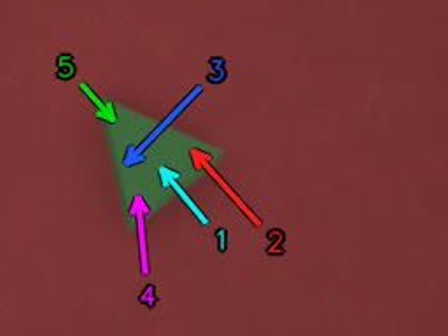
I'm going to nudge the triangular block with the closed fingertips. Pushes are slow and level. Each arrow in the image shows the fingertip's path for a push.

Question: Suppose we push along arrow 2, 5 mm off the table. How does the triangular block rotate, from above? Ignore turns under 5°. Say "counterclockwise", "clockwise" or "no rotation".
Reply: counterclockwise
